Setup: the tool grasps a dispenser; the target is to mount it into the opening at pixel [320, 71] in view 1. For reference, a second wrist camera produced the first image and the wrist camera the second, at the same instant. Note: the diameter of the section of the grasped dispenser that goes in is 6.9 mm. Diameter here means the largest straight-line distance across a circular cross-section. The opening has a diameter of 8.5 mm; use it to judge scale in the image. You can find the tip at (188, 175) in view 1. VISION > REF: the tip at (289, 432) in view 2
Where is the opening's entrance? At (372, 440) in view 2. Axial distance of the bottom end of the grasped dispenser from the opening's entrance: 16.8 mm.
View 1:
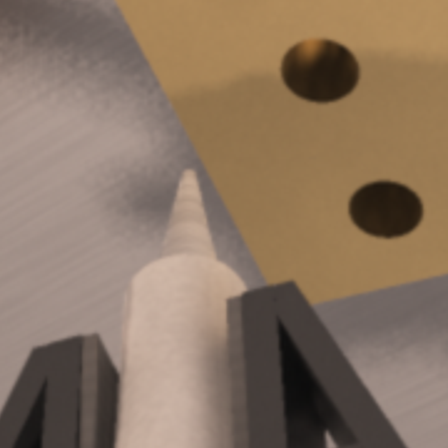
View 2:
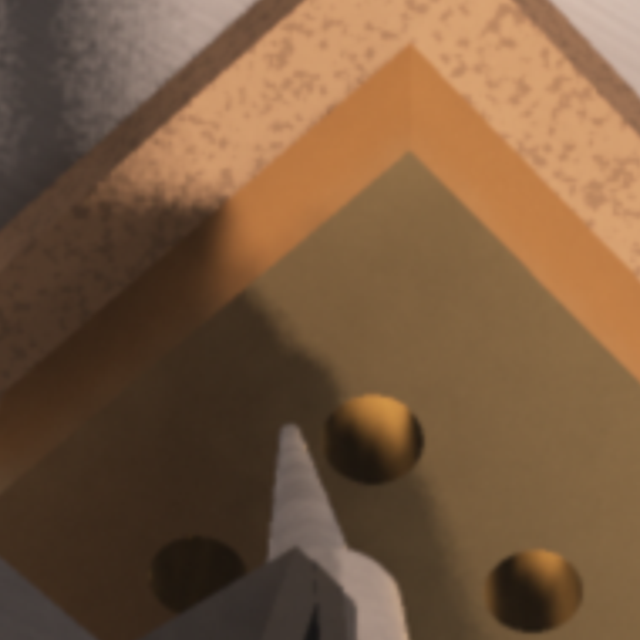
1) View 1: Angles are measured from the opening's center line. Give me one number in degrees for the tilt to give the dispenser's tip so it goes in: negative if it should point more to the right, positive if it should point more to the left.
-7°
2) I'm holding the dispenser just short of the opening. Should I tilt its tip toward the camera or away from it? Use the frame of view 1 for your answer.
Toward the camera.
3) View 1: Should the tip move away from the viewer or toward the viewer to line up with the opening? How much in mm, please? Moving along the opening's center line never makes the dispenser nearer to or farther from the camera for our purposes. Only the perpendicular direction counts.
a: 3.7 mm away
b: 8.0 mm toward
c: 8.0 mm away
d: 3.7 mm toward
d
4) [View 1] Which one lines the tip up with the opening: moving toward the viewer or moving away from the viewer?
Toward
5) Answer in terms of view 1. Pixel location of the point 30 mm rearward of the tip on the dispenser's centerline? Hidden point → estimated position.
(185, 369)
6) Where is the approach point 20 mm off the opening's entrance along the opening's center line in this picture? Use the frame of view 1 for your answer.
(303, 189)
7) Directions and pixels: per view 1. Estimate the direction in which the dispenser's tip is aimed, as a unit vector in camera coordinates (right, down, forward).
[0.00, -0.54, 0.84]
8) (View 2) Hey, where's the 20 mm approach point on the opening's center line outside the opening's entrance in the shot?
(368, 575)
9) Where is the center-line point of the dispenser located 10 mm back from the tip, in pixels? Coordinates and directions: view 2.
(301, 514)
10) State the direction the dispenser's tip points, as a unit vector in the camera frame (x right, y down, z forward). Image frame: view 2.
[-0.10, -0.56, 0.82]
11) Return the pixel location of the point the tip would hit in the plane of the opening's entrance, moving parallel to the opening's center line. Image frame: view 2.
(299, 328)
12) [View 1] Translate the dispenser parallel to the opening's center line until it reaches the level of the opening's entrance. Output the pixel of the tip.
(210, 79)
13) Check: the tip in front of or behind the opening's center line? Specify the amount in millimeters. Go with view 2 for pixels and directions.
In front, 10.1 mm
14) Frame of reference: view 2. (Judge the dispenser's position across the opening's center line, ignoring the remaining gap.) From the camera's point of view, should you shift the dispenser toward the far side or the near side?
The far side
